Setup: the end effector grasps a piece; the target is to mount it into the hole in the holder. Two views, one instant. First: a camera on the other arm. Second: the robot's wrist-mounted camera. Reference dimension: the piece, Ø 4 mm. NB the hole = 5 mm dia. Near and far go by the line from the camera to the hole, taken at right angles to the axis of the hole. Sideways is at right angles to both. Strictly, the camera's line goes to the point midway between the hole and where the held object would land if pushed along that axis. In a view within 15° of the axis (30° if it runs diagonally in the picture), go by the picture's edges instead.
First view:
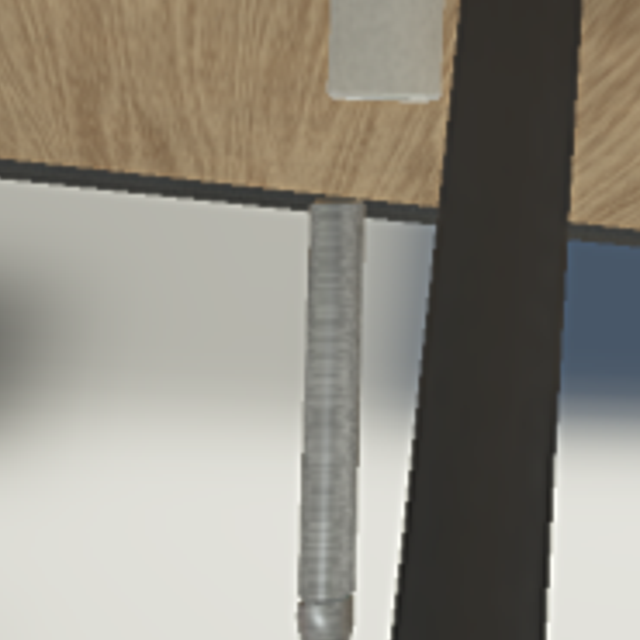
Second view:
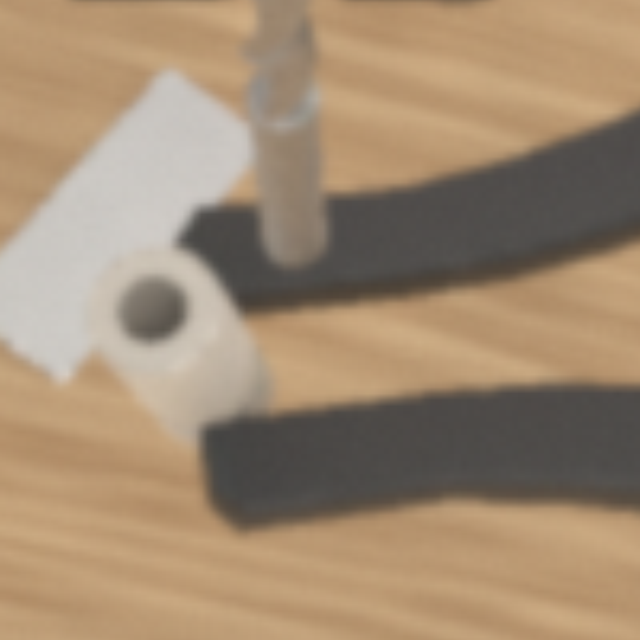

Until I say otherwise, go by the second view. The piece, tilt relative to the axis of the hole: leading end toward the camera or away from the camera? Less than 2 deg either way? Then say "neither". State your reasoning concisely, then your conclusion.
Leading end at (295, 239)
30 mm back along its center line: (280, 81)
If it were straight, that would be at (212, 69)
The difference has a component of 41.1 px toward the camera
At about 17.2 px/mm, that's 41.1 / 17.2 = 2.4 mm
Its rear end leans asin(2.4 / 30) = 5° that way, so its leading end points away from the camera
Answer: Away

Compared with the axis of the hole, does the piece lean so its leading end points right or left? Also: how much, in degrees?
Left, 5 deg

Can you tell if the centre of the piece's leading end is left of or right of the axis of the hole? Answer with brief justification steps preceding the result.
Leading end at (295, 239), hole at (152, 309)
Gap along the axis ≈ 8.0 mm
Pushed straight in, it lands at (312, 274)
Its miss has a component of 154.1 px right
Scale that way ≈ 14.74 px/mm
Offset = 154.1 / 14.74 = 10.5 mm
Answer: Right
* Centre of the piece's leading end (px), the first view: (338, 200)
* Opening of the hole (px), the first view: (384, 99)
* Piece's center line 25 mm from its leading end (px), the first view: (327, 552)
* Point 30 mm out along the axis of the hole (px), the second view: (43, 162)
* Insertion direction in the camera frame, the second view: [-0.07, 0.30, 0.95]
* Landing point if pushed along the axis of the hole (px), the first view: (342, 93)
